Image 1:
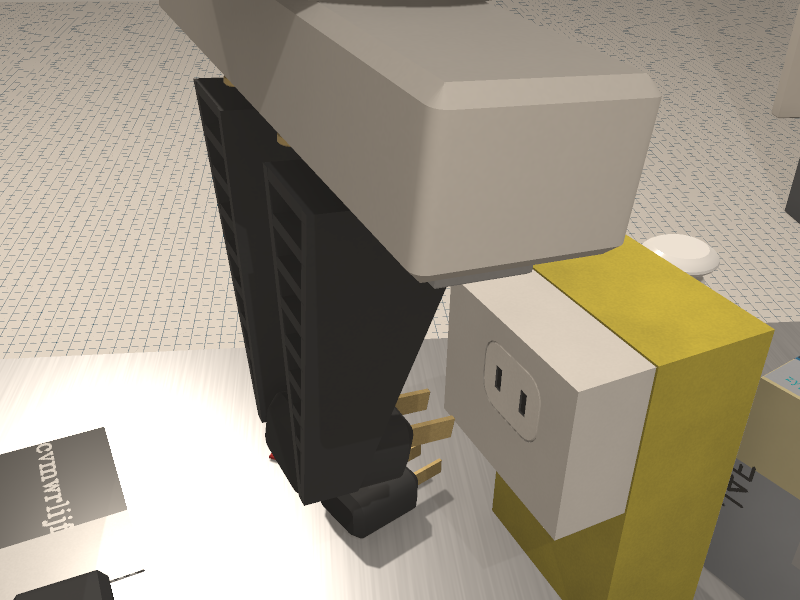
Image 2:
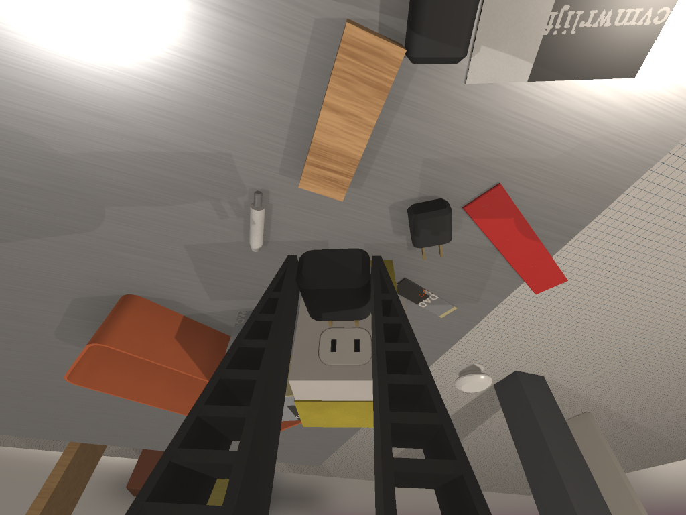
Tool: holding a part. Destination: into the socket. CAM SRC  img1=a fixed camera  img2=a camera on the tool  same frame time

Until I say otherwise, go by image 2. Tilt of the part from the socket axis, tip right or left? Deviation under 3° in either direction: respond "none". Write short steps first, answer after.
Tip at [344, 320]
30 mm back along its center line: [337, 287]
If it were straight, that would be at [342, 279]
The difference has a component of 5.2 px left
At about 2.41 px/mm, that's 5.2 / 2.41 = 2.2 mm
Its rear end leans asin(2.2 / 30) = 4° that way, so its tip points right
=> right

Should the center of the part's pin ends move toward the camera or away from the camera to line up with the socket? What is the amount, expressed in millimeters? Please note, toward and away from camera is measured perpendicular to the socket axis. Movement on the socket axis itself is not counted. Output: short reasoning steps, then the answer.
Image 2: tip at [344, 320], socket at [345, 345]
Image 1: tip at [440, 412], socket at [510, 390]
Let g be the gap along the axis, d the offset away from image 2's camera, and s the offset to the right in image 2
s ≈ 0.0 mm
In image 2 it looks 11.5 mm out along the axis: 0.51 g + 0.86 d = 11.5
In image 1 it looks 20.0 mm out along the axis: 0.88 g + 0.3 d + 0.36 s = 20.0
Solving: g = 22.8 mm, d = -0.1 mm
=> 0.1 mm away

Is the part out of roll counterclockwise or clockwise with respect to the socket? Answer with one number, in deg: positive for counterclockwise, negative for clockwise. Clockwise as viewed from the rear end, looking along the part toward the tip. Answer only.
-2

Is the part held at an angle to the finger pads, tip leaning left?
no

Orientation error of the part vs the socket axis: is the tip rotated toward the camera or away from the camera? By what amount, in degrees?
8° away

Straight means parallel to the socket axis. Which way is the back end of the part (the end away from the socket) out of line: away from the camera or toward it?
Toward it
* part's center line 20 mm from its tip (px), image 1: [376, 426]
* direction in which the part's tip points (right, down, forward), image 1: [0.86, -0.12, 0.50]
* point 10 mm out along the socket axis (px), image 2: [344, 335]
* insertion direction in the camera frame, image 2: [0.03, 0.73, 0.68]
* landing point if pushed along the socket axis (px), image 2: [345, 345]
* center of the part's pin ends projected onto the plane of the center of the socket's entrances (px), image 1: [510, 390]
